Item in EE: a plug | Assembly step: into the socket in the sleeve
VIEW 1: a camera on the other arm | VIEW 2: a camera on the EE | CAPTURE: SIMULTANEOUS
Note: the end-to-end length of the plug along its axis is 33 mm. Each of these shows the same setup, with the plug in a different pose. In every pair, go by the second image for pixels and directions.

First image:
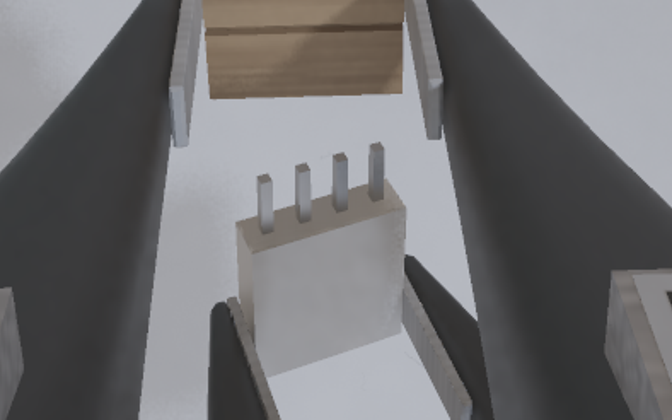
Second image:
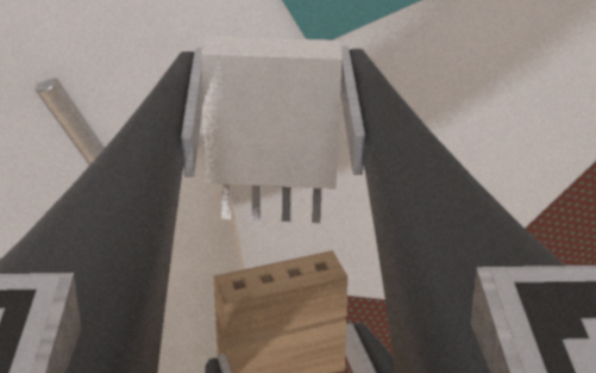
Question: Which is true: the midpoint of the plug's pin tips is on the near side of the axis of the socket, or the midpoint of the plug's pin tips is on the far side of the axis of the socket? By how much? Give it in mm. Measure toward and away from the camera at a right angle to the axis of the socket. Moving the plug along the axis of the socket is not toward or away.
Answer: Near side, 0.9 mm
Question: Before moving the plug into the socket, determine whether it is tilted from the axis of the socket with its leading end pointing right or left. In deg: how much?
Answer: Left, 1°
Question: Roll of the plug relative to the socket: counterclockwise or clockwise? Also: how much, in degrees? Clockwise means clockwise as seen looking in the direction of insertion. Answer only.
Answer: Clockwise, 21°
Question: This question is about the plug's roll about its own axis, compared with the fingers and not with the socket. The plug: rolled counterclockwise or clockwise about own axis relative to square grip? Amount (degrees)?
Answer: Clockwise, 4°
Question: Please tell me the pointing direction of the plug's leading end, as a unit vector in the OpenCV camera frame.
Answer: [0.00, 0.90, 0.43]

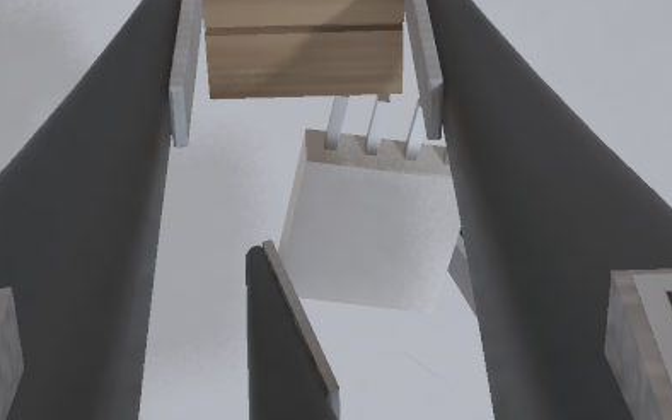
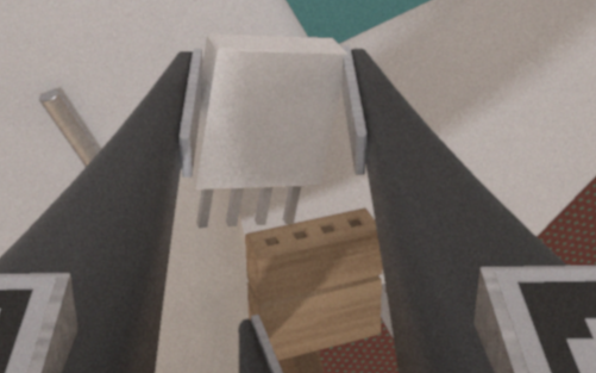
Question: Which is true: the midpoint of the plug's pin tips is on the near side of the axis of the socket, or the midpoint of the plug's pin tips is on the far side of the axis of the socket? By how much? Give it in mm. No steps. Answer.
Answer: Near side, 3.2 mm
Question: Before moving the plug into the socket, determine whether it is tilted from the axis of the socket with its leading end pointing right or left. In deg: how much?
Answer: Left, 11°
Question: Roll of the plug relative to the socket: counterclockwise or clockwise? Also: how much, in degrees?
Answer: 0°
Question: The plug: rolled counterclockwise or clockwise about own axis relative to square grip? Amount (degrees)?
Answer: Counterclockwise, 19°
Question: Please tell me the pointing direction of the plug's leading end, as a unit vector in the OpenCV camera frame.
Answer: [-0.16, 0.93, 0.34]

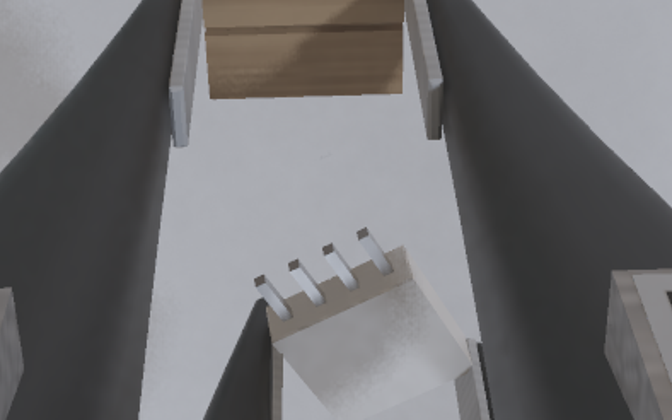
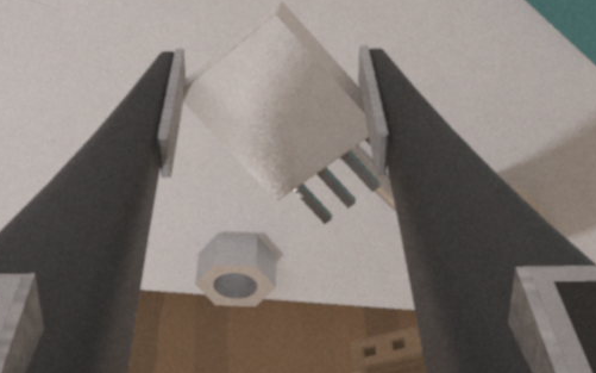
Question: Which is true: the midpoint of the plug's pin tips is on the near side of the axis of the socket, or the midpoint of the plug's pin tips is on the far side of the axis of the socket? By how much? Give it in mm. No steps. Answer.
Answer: Far side, 0.2 mm
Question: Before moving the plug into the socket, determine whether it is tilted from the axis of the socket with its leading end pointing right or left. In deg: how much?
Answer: Right, 23°
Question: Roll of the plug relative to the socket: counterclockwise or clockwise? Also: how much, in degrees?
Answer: Clockwise, 8°
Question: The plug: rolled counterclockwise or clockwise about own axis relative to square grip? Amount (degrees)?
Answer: Clockwise, 14°
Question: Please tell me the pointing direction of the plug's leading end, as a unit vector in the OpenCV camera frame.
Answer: [0.66, 0.73, 0.14]

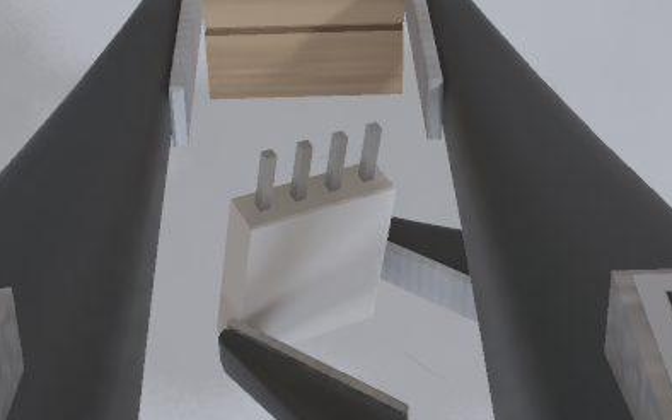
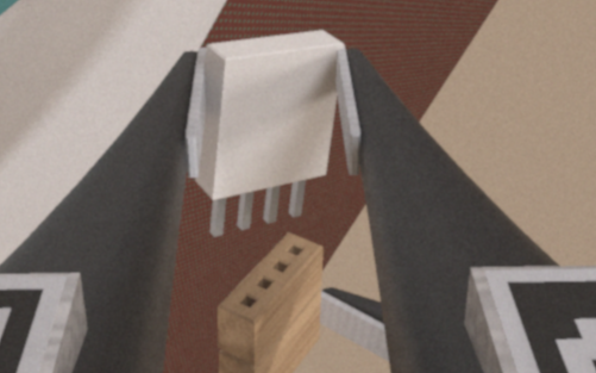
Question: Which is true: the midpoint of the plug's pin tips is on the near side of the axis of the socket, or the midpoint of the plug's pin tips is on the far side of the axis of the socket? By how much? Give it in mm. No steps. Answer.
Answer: Near side, 0.5 mm
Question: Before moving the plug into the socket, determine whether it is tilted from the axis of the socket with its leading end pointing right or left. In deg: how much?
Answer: Left, 5°
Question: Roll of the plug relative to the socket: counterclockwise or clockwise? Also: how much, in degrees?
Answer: Clockwise, 27°
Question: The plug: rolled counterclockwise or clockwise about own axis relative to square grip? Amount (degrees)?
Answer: Counterclockwise, 31°
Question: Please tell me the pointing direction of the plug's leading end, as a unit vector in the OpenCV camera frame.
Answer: [-0.10, 0.93, 0.35]

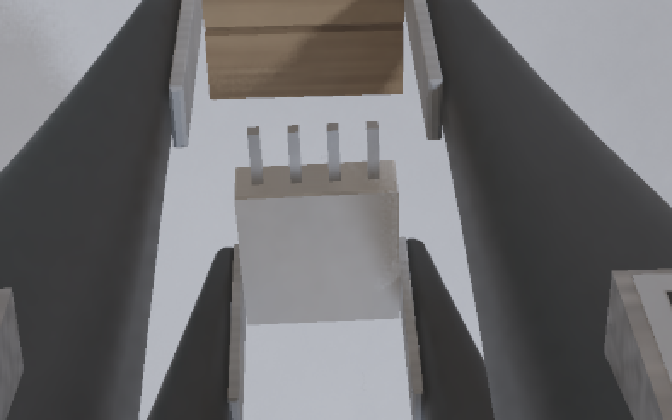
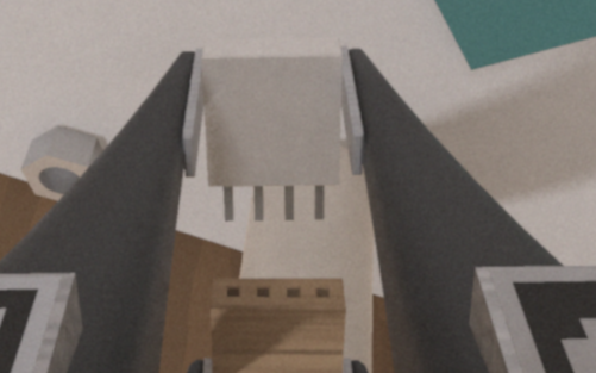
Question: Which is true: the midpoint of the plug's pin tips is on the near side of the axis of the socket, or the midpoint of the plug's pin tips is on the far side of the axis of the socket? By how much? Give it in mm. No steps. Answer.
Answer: Far side, 4.8 mm
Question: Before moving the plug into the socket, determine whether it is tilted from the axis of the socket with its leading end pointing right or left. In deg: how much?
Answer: Right, 1°
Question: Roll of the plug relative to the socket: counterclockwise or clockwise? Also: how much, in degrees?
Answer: 0°
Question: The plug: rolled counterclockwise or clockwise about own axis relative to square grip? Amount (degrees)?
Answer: 0°
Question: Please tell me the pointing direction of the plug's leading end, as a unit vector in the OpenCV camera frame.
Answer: [0.01, 0.90, 0.43]

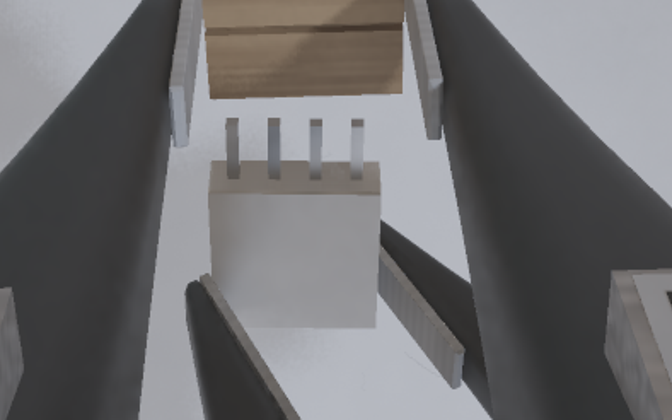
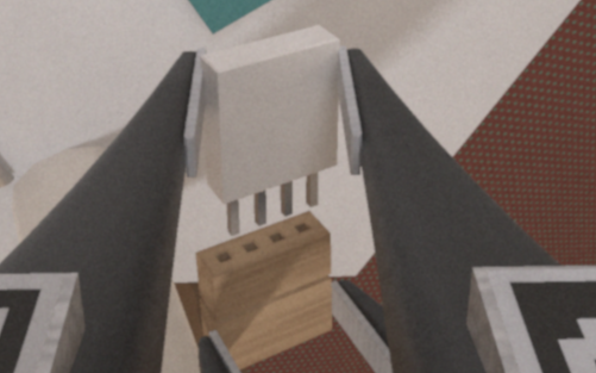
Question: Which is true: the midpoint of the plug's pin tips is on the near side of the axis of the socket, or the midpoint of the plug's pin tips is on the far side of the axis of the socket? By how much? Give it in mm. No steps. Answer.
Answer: Near side, 0.7 mm
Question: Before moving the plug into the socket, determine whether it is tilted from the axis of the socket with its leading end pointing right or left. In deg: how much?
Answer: Left, 2°
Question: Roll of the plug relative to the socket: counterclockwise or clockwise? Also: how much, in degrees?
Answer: Counterclockwise, 1°
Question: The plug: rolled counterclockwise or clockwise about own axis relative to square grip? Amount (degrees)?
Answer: Counterclockwise, 29°
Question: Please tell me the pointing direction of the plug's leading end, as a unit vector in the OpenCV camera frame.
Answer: [0.01, 0.90, 0.43]
